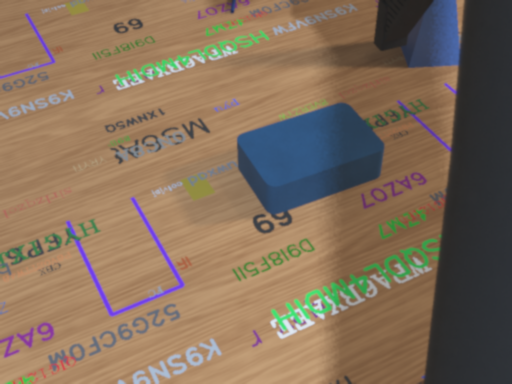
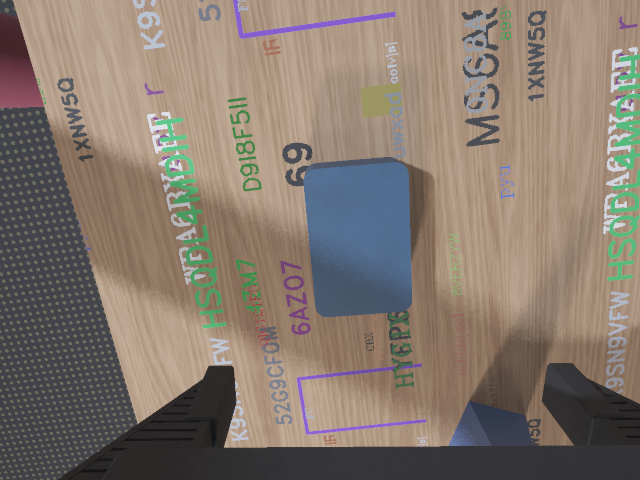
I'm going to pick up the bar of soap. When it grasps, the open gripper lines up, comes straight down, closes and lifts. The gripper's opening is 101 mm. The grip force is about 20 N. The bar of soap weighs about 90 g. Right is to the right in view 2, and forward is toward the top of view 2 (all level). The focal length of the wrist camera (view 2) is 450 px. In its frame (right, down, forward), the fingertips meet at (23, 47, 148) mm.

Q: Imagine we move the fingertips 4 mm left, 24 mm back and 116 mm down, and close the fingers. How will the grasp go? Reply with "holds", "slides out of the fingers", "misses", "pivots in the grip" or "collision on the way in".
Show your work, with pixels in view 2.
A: Open fingertips: (267, 302) and (438, 301)
Their height above the table: 12 mm
Way in: clear.
The fingers overlap it by 12 mm from their tips.
Width at the pads: 54 mm
Once gripped, the pads press on it head-on.
Weight: about 90 g
Center of mass: (358, 237), 40 mm horizontally from the middle of where it's gripped
The pads can hold that.
Answer: holds
